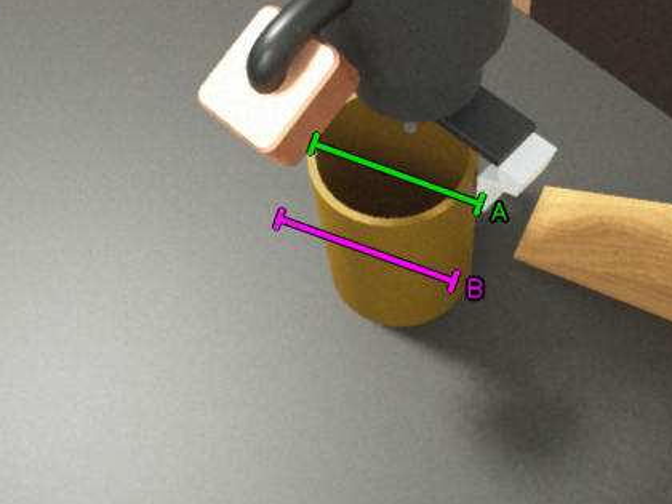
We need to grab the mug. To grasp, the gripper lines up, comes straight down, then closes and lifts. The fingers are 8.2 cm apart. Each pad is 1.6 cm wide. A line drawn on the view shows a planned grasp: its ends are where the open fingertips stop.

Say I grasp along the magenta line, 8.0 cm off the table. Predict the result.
It slips out as the fingers close.
